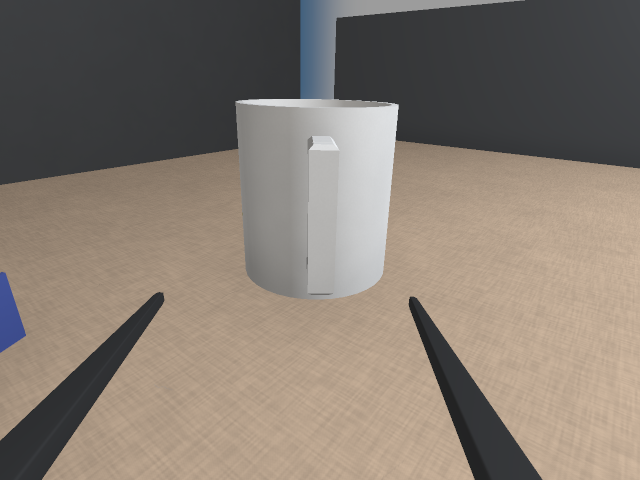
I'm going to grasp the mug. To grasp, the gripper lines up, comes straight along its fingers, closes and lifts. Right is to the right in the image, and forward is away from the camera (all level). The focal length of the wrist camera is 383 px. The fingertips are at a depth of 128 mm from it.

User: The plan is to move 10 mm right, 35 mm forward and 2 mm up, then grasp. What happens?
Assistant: The fingers miss it, and close on air.

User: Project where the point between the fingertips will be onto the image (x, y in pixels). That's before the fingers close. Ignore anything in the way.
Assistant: (317, 250)

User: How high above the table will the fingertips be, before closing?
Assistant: 44 mm
